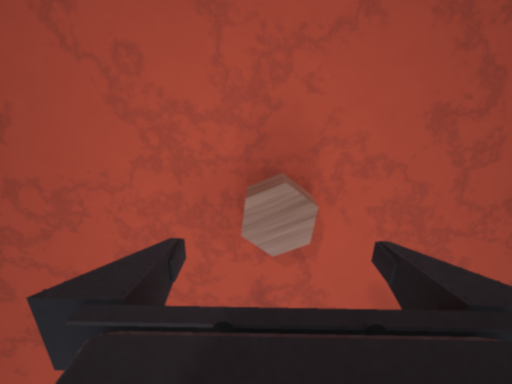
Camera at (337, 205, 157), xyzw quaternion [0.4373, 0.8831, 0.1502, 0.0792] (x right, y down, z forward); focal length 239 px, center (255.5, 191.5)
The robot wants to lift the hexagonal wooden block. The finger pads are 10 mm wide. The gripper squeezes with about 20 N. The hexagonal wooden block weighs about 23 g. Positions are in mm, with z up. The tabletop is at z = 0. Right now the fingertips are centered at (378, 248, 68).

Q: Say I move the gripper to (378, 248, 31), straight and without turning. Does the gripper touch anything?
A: No.
